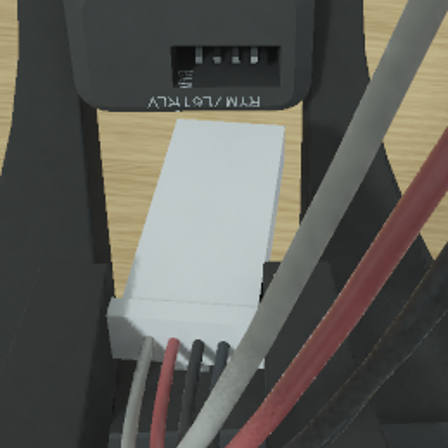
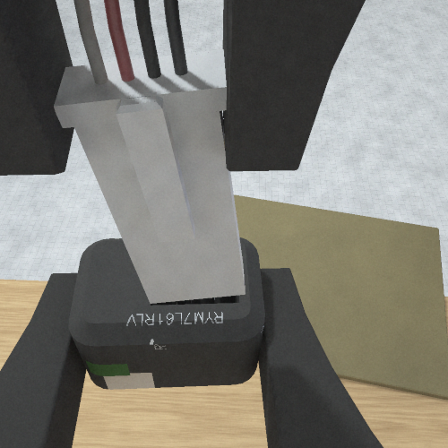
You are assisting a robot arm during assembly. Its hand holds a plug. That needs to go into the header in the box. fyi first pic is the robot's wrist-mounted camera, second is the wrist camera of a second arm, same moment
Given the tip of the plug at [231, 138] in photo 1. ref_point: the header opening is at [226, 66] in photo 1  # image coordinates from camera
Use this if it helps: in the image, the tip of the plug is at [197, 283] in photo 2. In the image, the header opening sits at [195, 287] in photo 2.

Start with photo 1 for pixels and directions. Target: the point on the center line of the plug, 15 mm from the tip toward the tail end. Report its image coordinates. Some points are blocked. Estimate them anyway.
[210, 233]
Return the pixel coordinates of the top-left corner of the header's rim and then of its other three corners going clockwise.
[170, 46], [281, 45], [280, 87], [172, 87]
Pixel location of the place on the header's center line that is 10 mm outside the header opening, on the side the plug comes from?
[226, 119]
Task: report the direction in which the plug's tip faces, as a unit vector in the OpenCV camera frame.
[0.06, -0.61, 0.79]
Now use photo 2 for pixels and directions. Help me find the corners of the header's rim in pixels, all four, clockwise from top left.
[152, 272], [237, 270], [239, 302], [150, 305]
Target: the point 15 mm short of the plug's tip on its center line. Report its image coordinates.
[174, 197]
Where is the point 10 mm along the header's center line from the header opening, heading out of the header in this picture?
[193, 241]
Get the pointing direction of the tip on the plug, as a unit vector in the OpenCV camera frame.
[0.09, 0.65, 0.75]
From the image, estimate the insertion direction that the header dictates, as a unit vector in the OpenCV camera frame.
[-0.03, 0.66, 0.75]
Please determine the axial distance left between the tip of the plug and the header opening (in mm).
7.3
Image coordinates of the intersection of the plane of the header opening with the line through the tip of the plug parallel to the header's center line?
[199, 315]
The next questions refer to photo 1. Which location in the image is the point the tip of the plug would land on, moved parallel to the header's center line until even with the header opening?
[231, 100]
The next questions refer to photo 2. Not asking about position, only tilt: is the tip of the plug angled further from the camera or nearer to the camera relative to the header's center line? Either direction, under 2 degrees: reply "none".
none
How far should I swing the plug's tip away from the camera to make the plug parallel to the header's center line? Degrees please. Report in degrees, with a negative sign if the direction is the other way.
0
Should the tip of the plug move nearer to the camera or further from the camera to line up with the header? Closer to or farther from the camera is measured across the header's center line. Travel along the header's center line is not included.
further
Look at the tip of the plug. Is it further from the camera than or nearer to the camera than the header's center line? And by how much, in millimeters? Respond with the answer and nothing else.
4.3 mm nearer
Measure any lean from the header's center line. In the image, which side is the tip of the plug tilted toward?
Right
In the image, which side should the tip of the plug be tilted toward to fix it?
Left
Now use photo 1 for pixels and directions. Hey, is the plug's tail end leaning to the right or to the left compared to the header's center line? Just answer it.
left
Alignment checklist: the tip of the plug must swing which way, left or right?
left
